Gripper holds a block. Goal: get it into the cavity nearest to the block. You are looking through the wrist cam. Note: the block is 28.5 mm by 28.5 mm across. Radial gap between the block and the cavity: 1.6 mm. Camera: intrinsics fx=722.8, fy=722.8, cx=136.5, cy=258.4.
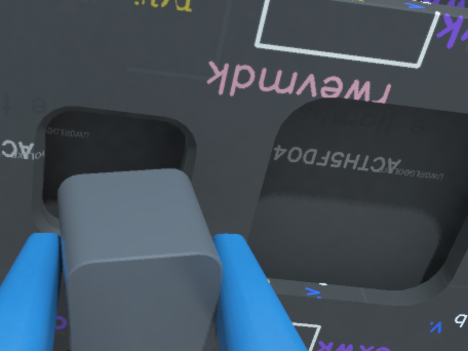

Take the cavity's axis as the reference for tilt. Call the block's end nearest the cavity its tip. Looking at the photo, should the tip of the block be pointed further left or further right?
It should be pointed further right.
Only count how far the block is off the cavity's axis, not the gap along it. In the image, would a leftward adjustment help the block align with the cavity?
Yes
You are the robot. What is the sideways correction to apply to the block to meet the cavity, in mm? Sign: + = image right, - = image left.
-3.2 mm
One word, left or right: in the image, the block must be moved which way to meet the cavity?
left
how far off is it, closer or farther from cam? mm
farther, 4.9 mm
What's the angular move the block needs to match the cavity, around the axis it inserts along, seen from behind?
7 degrees clockwise
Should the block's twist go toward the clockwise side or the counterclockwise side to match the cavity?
clockwise
